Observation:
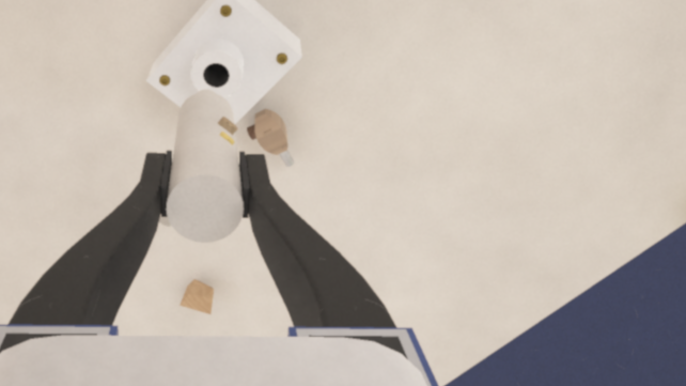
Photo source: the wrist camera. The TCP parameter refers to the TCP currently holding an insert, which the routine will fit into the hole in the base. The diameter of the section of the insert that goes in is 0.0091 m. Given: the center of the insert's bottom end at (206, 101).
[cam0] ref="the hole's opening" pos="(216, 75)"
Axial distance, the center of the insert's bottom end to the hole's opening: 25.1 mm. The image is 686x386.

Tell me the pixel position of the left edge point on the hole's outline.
(204, 73)
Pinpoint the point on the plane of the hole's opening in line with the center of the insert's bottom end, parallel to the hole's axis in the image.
(212, 72)
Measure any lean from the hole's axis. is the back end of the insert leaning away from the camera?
no
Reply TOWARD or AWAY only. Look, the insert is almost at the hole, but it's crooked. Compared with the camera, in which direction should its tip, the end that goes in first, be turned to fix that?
TOWARD
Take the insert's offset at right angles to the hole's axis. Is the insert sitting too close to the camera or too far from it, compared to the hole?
Too close
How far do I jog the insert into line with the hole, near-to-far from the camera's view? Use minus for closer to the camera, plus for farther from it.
+0.8 mm
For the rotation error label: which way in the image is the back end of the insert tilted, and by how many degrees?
Right, 3°
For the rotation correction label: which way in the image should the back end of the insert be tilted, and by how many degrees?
Left, 3°
